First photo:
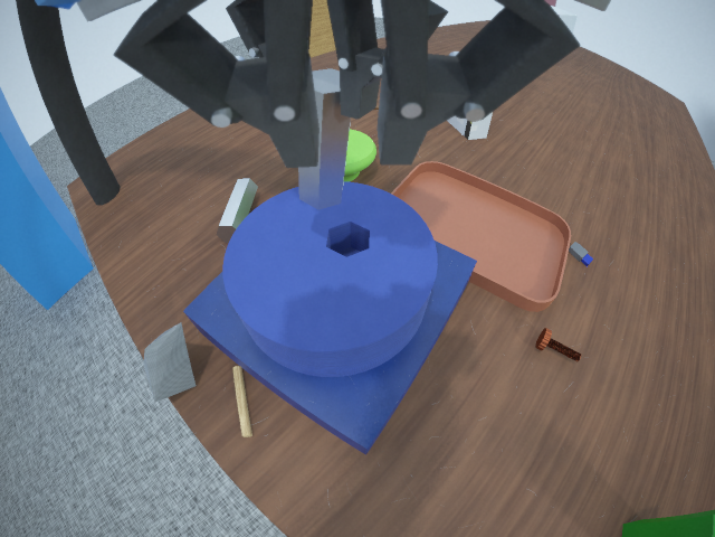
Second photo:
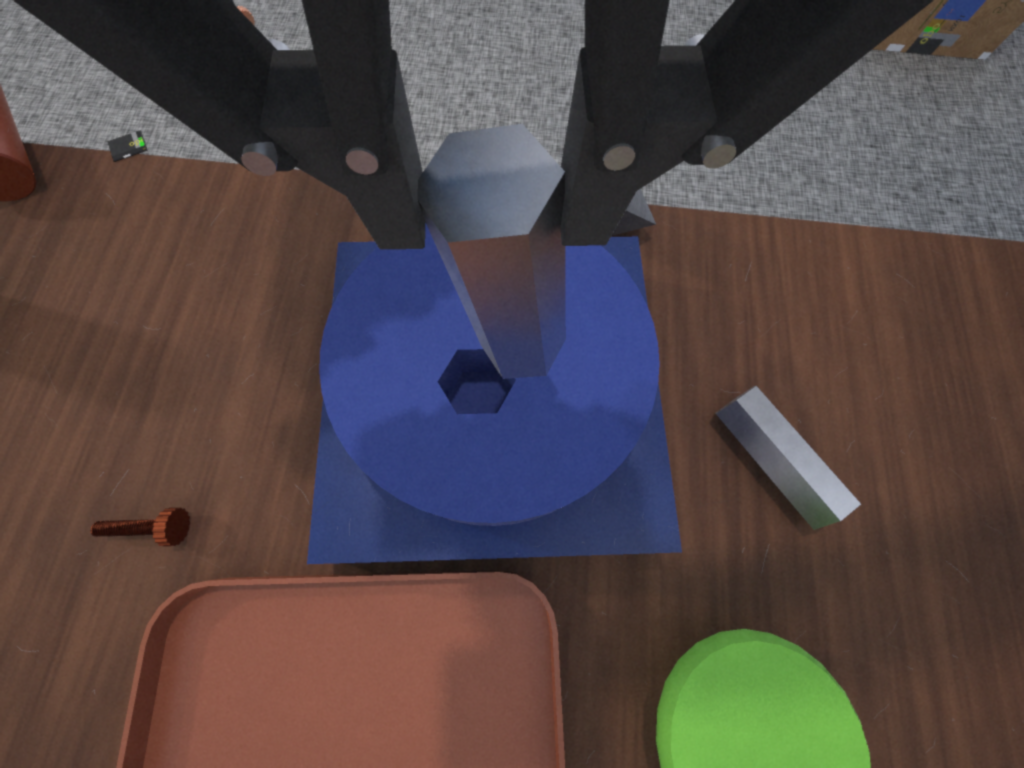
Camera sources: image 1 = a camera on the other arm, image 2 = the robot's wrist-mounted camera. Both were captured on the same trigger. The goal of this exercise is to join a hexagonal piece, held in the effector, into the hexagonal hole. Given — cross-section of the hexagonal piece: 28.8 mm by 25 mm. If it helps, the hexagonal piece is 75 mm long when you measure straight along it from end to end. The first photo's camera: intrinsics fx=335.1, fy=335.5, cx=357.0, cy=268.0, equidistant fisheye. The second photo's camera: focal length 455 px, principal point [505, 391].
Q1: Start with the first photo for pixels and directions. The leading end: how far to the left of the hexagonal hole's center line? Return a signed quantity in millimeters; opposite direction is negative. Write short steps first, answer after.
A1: Leading end at [321, 192], hexagonal hole at [348, 238]
Gap along the axis ≈ 32.6 mm
Pushed straight in, it lands at [325, 229]
Its miss has a component of 22.1 px left
Scale that way ≈ 1.5 px/mm
Offset = 22.1 / 1.5 = 14.7 mm
Final answer: 14.7
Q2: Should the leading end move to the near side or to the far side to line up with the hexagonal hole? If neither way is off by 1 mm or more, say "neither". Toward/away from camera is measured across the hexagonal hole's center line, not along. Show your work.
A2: The first photo: leading end at [321, 192], hexagonal hole at [348, 238]
The second photo: leading end at [523, 342], hexagonal hole at [476, 380]
Let g be the gap along the axis, d the offset away from the first photo's camera, and s the offset to the right in the first photo
s ≈ -14.7 mm
In the first photo it looks 28.3 mm out along the axis: 0.67 g + 0.74 d + 0.04 s = 28.3
In the second photo it looks 10.4 mm out along the axis: 0.33 g - 0.81 d - 0.49 s = 10.4
Solving: g = 32.7 mm, d = 9.4 mm
Final answer: Near side
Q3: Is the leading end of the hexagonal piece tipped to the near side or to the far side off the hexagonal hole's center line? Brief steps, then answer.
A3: Leading end at [321, 192]
50 mm back along its center line: [325, 123]
If it were straight, that would be at [314, 119]
The difference has a component of 3.8 px to the near side
At about 0.88 px/mm, that's 3.8 / 0.88 = 4.3 mm
Its top leans asin(4.3 / 50) = 5° that way, so its leading end points to the far side
Final answer: Far side
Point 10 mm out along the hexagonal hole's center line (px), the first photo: [347, 227]
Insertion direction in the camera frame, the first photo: [0.01, 0.61, 0.80]
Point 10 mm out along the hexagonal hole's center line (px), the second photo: [475, 372]
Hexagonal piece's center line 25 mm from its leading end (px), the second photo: [515, 307]
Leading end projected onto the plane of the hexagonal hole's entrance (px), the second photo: [519, 375]
